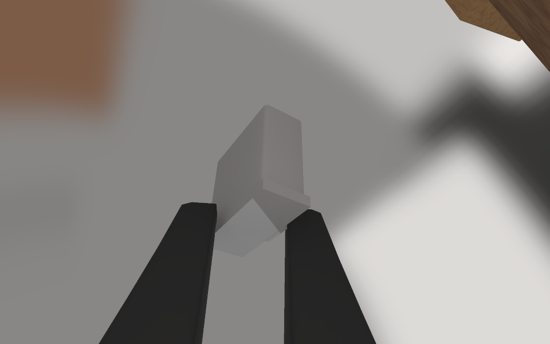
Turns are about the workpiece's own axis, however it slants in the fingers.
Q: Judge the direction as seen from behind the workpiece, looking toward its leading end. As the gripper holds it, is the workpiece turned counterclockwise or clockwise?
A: clockwise
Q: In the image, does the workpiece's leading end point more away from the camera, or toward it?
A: away
